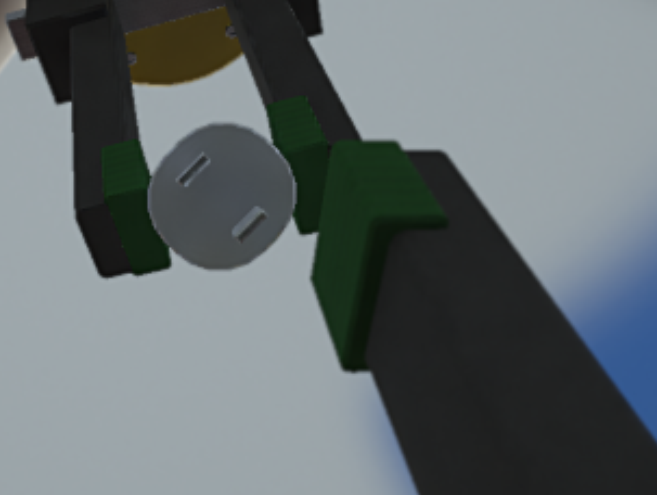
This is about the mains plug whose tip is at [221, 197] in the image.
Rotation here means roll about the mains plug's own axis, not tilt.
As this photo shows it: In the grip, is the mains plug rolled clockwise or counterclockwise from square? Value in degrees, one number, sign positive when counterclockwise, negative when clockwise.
31.2
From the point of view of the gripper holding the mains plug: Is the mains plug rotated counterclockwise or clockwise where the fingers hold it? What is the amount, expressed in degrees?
31.2 degrees clockwise
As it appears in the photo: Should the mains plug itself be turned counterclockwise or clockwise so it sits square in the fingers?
Clockwise
